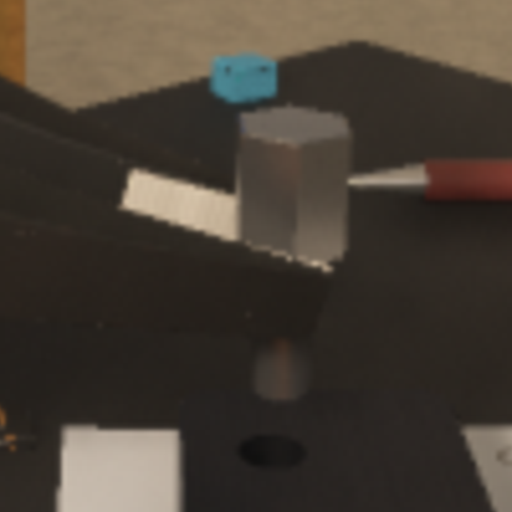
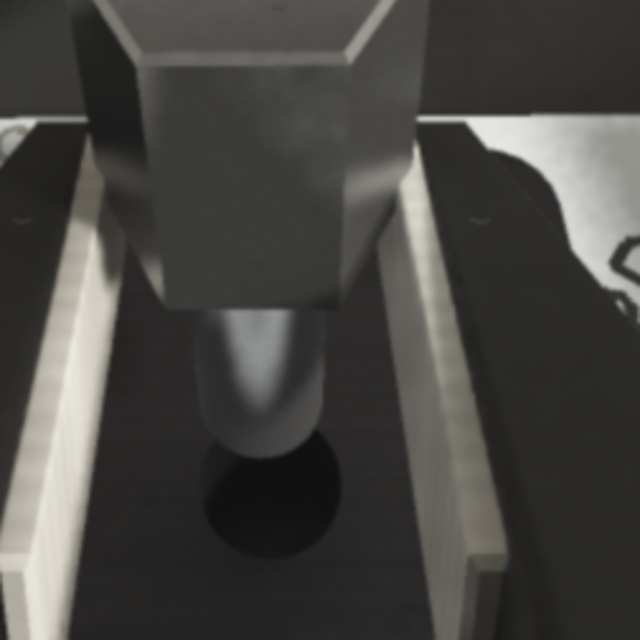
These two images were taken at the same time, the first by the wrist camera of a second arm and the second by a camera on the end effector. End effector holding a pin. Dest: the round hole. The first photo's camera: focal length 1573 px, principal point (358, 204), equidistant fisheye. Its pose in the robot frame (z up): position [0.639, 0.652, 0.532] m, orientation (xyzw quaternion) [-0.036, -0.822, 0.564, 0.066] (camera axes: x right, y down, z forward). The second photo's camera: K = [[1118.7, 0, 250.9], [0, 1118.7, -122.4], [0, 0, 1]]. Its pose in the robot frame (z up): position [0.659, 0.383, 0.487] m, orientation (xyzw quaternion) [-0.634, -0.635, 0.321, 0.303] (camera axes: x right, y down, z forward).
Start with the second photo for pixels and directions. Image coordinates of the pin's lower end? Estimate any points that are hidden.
(261, 401)
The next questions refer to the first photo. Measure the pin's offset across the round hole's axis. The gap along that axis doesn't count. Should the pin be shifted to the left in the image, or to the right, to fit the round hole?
It should be shifted to the left.
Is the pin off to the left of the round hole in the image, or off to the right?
It's off to the right.
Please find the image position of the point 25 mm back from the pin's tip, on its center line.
(286, 274)
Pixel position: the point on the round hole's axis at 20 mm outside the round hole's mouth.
(276, 362)
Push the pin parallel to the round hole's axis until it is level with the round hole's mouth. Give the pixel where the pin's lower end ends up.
(277, 450)
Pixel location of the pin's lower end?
(280, 391)
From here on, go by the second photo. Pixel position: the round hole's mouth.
(270, 481)
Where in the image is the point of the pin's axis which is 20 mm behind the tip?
(256, 272)
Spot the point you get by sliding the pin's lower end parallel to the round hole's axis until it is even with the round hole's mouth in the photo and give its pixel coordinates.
(263, 470)
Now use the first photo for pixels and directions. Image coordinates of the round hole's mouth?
(271, 451)
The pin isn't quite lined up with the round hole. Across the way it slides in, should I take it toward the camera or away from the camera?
toward
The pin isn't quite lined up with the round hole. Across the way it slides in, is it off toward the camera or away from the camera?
away
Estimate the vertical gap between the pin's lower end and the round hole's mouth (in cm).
1.33
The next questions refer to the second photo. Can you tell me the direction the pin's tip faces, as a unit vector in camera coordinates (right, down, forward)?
[0.02, 0.79, 0.61]
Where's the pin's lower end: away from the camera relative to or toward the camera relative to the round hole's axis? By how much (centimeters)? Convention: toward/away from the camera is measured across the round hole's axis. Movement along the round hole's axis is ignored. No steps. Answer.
0.11 cm away
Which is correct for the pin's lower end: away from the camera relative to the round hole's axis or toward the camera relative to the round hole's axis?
away
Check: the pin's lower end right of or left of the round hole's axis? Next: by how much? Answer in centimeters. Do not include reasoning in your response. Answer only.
0.06 cm left
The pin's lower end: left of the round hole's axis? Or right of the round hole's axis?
left
